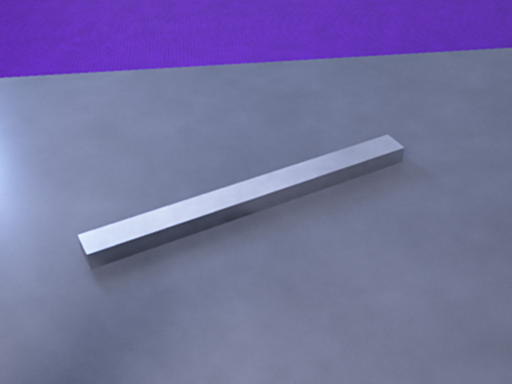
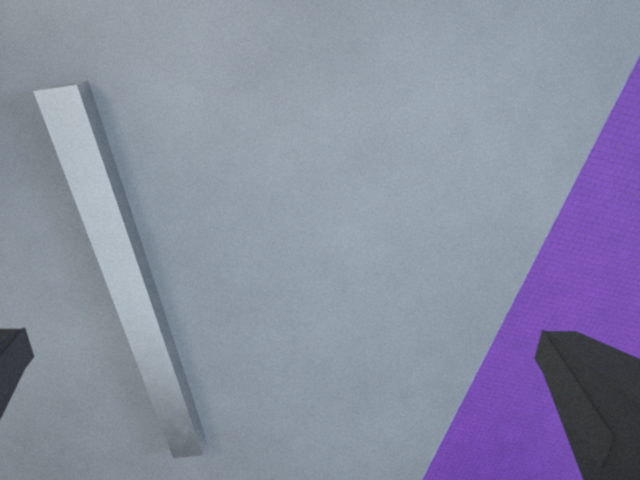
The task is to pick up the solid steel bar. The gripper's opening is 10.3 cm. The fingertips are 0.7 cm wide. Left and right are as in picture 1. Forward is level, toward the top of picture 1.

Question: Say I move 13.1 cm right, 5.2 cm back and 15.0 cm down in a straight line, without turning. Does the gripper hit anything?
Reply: No.
